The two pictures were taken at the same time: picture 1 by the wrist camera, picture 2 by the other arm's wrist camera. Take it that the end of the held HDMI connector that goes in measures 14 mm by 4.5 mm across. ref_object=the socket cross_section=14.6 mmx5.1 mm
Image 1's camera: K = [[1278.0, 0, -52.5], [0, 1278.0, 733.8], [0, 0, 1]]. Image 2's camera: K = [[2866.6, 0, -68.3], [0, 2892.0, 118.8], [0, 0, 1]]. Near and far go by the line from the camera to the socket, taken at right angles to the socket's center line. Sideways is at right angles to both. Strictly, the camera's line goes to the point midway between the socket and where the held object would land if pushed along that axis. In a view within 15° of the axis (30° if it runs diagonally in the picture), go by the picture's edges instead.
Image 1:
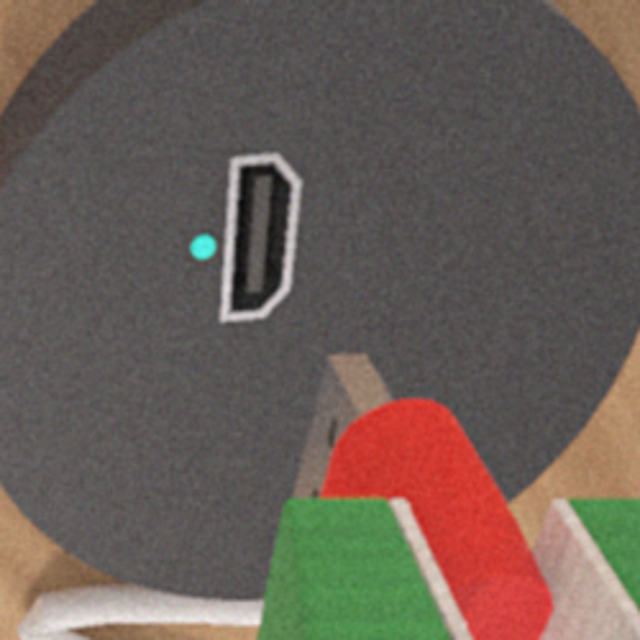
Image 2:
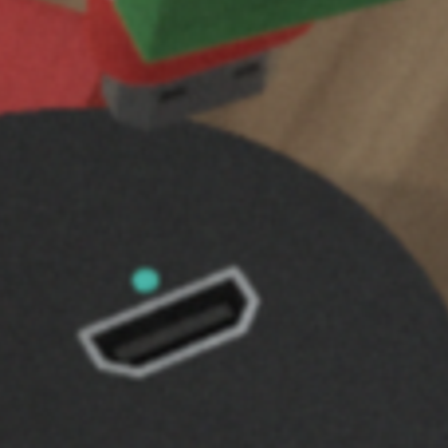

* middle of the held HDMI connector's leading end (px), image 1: [335, 433]
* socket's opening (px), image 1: [260, 240]
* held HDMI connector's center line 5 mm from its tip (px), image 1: [355, 473]
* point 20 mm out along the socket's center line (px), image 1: [302, 350]
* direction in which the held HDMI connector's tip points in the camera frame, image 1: [-0.09, -0.74, 0.67]
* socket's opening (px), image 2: [174, 326]
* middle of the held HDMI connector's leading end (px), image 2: [195, 91]
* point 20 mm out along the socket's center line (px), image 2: [186, 185]
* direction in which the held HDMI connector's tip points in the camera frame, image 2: [0.01, 0.56, 0.83]
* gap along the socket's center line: 32.2 mm
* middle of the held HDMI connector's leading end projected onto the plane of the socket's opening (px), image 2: [175, 328]
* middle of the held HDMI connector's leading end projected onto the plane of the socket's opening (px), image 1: [262, 239]
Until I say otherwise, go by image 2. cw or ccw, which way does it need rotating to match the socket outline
ccw
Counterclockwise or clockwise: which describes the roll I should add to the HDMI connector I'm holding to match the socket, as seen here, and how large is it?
Counterclockwise, 6°.
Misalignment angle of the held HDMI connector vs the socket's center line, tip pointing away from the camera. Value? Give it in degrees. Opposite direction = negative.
5
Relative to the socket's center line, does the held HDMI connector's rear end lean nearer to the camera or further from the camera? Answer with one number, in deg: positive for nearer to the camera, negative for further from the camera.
5
